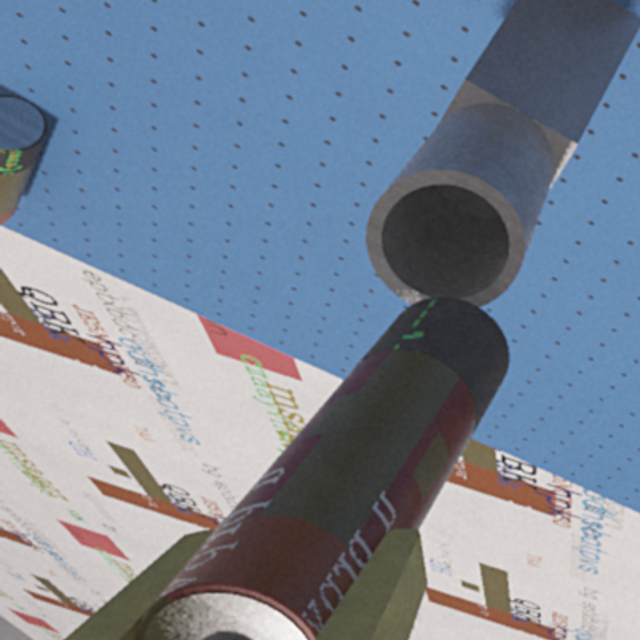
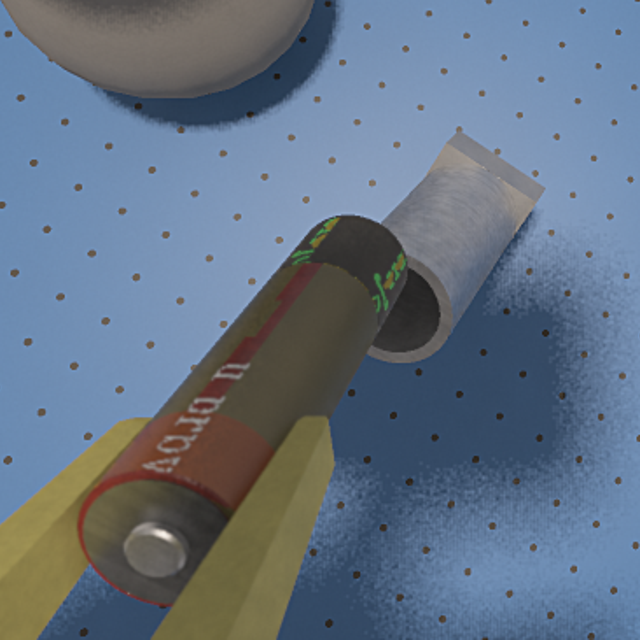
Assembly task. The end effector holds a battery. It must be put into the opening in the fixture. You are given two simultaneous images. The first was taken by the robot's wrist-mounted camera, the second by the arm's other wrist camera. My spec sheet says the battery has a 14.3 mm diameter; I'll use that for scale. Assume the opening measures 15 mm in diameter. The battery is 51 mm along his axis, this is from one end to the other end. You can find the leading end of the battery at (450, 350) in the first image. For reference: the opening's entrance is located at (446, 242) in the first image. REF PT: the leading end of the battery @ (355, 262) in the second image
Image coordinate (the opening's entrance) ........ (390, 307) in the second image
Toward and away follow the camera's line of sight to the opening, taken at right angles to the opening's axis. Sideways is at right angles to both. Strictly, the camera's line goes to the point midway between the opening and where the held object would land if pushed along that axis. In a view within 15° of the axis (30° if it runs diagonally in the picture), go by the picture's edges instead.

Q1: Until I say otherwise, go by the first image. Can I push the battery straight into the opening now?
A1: Not yet. Tilt the battery's back end 6° right and 4° towards the camera, pivoting on its tip. Shift the battery 6.0 mm left and 9.1 mm towards the camera. Then guide it straight in.
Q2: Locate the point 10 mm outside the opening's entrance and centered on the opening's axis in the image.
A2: (427, 275)
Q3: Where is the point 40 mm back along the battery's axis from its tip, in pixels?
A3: (292, 575)
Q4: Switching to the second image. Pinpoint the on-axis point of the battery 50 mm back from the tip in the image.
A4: (160, 544)
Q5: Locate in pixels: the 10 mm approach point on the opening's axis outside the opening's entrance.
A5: (359, 345)
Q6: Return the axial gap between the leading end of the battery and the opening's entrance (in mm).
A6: 7.1 mm
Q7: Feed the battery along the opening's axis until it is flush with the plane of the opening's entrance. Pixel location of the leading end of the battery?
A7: (377, 238)
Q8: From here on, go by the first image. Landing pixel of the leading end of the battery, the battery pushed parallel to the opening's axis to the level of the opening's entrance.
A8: (461, 324)
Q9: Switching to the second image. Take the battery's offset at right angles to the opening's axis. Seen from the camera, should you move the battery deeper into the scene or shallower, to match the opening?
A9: Deeper
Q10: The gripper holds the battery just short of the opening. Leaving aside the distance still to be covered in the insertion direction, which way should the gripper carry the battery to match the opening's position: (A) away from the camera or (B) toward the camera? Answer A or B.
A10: A
